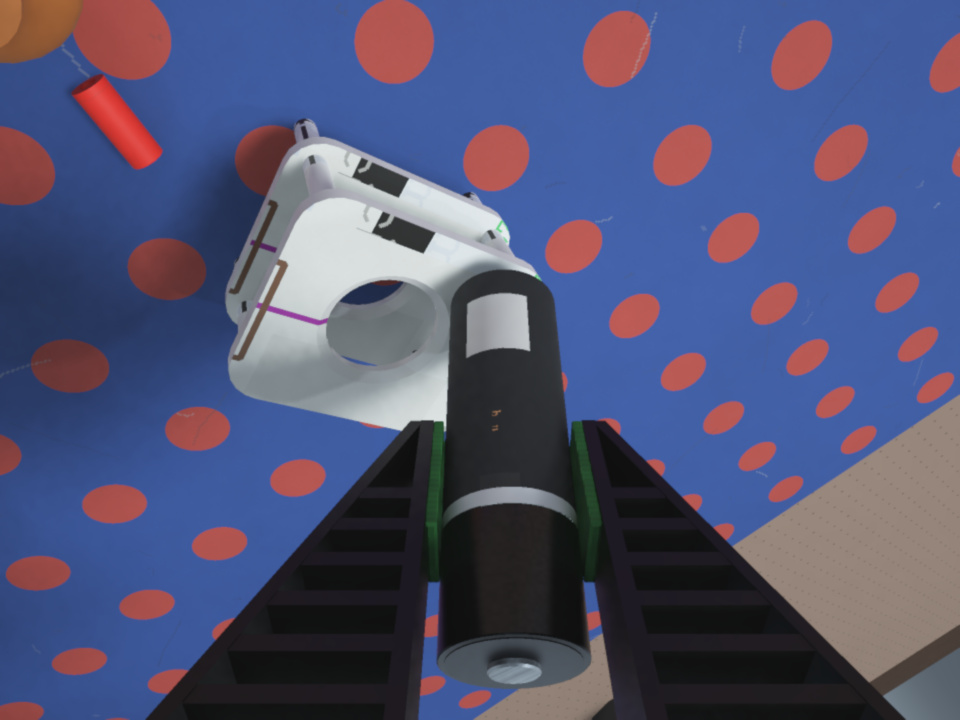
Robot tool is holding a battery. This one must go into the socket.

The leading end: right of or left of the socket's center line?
Right
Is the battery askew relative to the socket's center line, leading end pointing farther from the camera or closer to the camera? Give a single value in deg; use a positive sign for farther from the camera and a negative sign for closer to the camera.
-2
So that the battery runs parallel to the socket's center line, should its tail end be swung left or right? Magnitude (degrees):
Right, 18 deg
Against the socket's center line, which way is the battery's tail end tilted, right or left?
Left
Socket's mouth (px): (384, 332)
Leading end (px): (502, 307)
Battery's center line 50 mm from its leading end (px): (509, 531)
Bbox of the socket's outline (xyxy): [327, 284, 439, 376]
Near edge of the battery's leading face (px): (489, 269)
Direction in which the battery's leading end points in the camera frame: [0.00, -0.74, 0.67]
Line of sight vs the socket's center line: 38 deg
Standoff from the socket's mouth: 5 mm
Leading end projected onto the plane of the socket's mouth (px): (495, 295)
